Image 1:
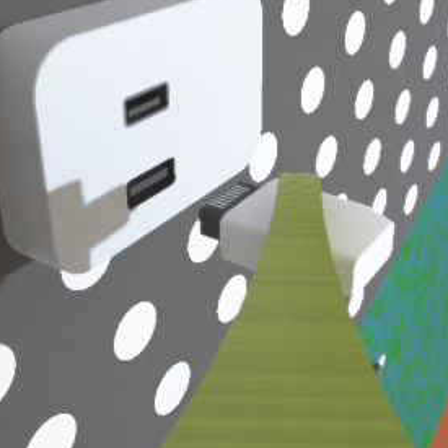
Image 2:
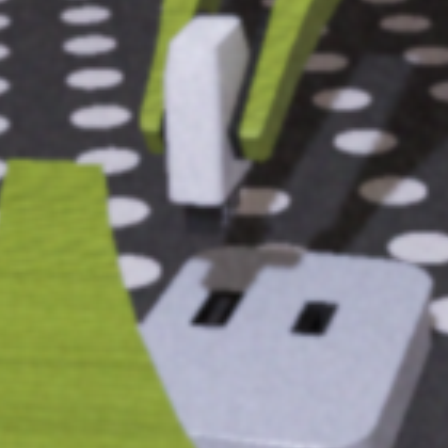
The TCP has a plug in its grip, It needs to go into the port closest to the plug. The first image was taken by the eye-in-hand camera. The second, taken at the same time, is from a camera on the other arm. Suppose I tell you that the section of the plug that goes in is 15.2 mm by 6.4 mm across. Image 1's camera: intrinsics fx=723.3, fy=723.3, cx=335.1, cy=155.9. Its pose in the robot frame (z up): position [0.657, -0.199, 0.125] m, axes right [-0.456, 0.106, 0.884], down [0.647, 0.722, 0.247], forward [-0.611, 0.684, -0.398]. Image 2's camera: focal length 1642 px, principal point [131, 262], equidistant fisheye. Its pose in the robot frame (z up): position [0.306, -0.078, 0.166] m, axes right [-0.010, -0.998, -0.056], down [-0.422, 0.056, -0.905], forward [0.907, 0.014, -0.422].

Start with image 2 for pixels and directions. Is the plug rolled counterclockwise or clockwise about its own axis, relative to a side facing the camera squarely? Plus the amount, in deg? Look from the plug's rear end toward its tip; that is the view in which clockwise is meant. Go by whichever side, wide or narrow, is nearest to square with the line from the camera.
17.5° clockwise
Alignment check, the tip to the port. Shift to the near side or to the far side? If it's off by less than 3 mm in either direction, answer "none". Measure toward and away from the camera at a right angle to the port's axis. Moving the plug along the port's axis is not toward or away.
none
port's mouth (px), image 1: [152, 182]
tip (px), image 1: [220, 206]
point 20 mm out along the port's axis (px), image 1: [226, 207]
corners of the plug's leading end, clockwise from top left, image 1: [197, 208], [241, 179], [241, 205], [198, 236]
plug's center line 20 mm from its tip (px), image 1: [302, 234]
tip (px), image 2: [212, 218]
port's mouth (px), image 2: [218, 308]
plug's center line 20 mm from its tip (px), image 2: [209, 115]
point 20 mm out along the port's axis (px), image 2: [214, 210]
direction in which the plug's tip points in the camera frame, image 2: [0.05, 0.91, 0.42]
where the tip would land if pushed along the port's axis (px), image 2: [216, 308]
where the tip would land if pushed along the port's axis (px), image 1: [152, 184]
